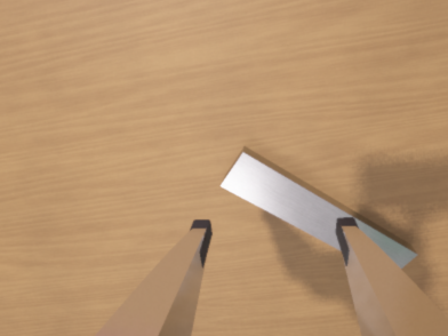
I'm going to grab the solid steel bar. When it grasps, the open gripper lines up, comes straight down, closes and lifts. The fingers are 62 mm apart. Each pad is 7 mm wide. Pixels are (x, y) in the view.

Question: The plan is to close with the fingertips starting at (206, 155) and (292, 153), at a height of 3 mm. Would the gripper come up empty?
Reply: Yes.
